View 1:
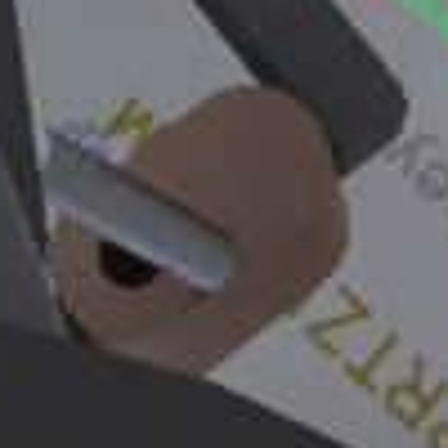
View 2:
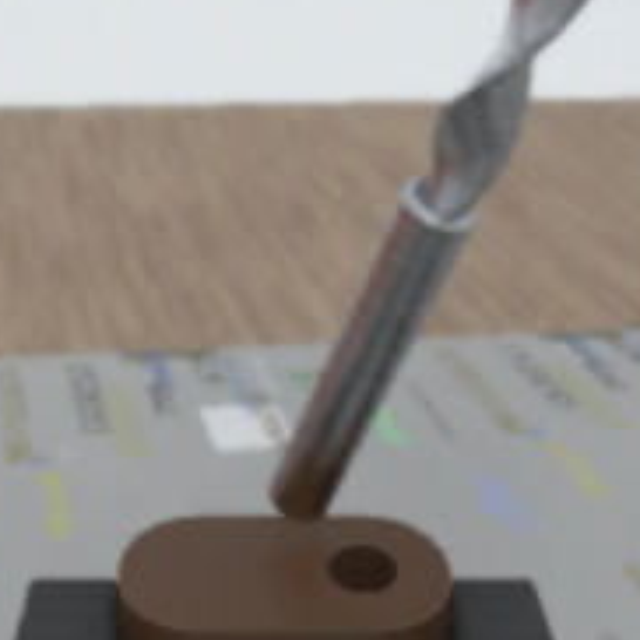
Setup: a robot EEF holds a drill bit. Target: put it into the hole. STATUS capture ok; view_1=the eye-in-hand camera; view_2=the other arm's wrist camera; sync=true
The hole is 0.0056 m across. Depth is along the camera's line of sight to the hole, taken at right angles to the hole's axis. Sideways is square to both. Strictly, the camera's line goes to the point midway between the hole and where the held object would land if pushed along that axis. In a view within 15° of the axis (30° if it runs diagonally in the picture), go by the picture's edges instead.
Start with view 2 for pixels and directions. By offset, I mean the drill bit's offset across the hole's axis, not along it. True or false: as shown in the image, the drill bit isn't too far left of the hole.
False
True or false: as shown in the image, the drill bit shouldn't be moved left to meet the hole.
True
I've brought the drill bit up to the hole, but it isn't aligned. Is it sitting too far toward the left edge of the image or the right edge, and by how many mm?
The left edge, 5.6 mm
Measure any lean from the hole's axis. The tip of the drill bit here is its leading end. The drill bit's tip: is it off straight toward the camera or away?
Away, by 10°.
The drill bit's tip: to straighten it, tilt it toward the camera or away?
Toward, by 10°.
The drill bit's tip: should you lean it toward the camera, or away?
toward
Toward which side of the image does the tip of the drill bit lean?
Left
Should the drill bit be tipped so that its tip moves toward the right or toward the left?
Its tip should move toward the right.
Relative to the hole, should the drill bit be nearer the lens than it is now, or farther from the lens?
Nearer
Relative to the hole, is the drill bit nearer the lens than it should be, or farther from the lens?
Farther
